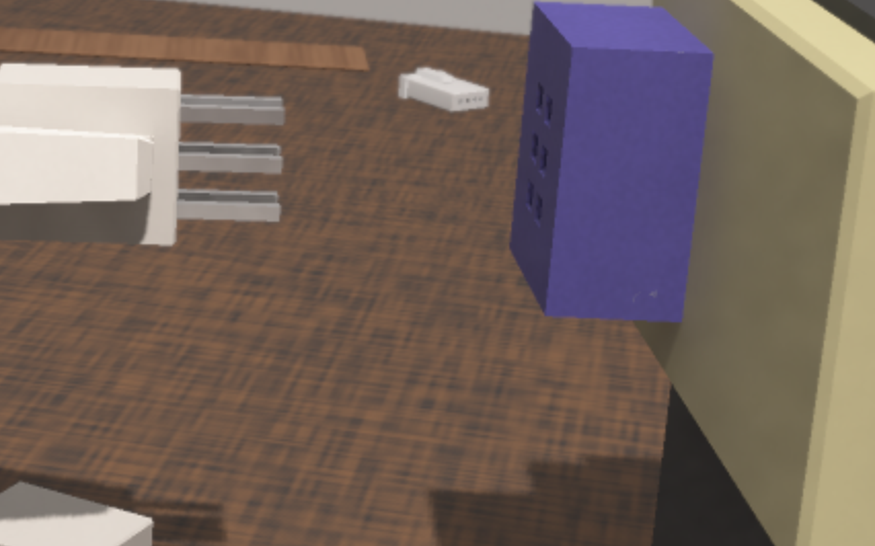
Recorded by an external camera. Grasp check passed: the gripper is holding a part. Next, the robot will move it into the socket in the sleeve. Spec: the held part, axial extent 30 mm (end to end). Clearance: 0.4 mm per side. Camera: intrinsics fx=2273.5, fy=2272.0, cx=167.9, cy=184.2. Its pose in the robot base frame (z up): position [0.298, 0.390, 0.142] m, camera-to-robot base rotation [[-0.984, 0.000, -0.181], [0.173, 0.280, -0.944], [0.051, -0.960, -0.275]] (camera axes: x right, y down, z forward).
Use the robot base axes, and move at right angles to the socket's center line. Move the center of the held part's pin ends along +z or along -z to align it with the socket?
+z
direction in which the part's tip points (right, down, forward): [1.00, 0.03, 0.00]
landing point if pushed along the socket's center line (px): x=521, y=170
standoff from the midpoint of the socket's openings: 25.1 mm
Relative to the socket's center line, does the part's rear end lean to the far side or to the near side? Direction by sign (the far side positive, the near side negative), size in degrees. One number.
1.4
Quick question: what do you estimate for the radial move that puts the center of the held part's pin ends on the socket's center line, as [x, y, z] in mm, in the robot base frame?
[1.3, 8.3, 4.0]
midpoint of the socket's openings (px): x=538, y=154
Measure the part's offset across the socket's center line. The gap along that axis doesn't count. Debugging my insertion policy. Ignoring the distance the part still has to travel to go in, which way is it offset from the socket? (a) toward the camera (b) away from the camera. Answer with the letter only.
b
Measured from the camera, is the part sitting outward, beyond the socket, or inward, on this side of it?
Outward
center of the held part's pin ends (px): x=280, y=159
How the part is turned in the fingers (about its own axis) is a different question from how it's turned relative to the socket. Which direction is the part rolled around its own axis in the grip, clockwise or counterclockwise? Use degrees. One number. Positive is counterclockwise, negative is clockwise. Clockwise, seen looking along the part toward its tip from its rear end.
-7.9
